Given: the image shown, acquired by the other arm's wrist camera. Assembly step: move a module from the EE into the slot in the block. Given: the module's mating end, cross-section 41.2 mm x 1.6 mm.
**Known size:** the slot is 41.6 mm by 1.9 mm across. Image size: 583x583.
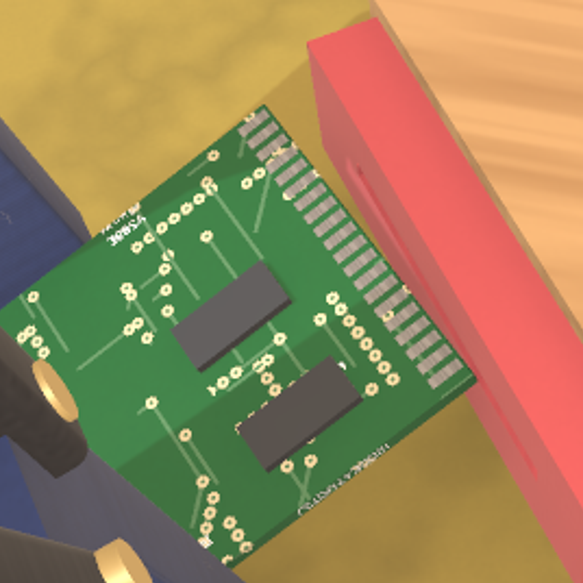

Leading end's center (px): [366, 235]
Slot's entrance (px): [442, 314]
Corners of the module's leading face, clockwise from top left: [265, 104], [473, 372], [478, 379], [271, 113]
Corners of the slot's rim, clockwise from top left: [356, 162], [537, 471], [537, 482], [358, 175]
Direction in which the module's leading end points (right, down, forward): [0.80, -0.60, -0.06]
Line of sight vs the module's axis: 87.9°
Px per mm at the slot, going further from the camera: 2.4
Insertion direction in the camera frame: [0.90, -0.40, 0.17]
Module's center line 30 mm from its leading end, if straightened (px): [85, 344]
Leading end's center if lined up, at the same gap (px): [416, 324]
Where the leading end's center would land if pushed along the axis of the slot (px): [392, 225]
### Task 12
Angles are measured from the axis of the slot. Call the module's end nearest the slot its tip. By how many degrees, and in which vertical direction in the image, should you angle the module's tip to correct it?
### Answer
15.7° down
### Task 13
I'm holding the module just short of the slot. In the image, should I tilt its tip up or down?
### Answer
Down
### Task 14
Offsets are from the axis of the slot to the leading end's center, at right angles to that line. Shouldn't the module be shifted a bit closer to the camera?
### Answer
Yes
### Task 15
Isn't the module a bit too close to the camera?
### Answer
No
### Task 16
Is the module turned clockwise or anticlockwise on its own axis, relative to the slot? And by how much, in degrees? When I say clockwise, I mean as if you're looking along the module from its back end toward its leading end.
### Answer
Clockwise, 1.2°
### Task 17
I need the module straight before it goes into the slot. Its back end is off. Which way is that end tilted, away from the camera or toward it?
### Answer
Away from the camera.
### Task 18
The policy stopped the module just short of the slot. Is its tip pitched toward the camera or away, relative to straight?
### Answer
Its tip is pitched toward the camera.
